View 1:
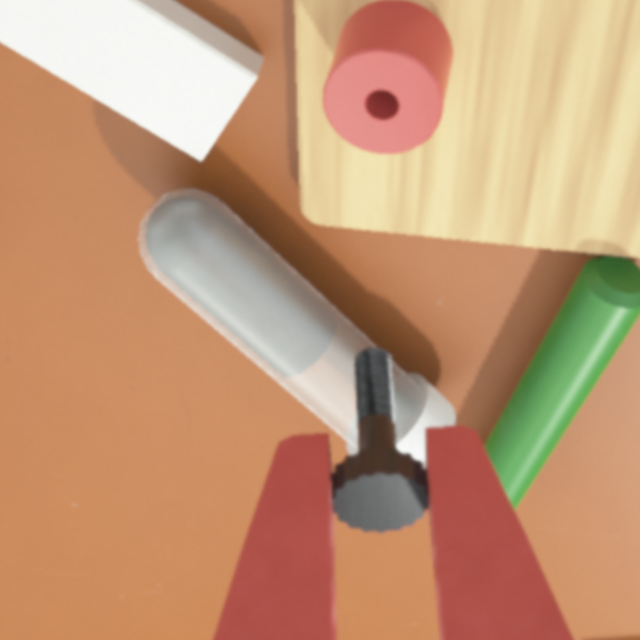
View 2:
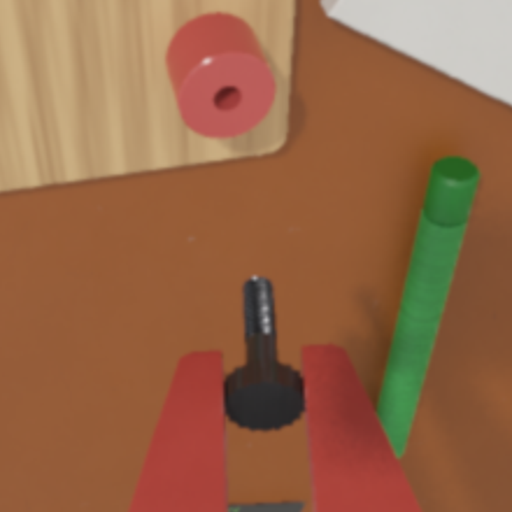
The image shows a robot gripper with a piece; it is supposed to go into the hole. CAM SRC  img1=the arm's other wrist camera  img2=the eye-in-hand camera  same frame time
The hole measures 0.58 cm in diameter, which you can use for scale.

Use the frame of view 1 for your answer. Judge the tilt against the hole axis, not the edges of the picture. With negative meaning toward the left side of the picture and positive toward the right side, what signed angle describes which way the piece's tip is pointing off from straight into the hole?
-11°
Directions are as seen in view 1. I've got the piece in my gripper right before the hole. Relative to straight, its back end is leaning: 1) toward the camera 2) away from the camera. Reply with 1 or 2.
1
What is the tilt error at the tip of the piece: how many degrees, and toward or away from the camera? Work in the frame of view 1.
2° away from the camera
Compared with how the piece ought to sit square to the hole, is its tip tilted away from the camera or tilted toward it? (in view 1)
Away from the camera
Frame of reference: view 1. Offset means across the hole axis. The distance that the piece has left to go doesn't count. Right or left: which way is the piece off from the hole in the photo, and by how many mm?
Right, 6.9 mm
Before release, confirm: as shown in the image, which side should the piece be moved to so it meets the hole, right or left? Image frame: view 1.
Left
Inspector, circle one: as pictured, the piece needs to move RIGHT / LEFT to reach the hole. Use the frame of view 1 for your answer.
Left
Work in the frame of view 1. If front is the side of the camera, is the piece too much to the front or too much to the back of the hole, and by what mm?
Too much to the back, 1.3 mm.
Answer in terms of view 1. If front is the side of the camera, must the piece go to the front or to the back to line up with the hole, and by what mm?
To the front, 1.3 mm.
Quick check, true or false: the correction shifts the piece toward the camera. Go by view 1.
True
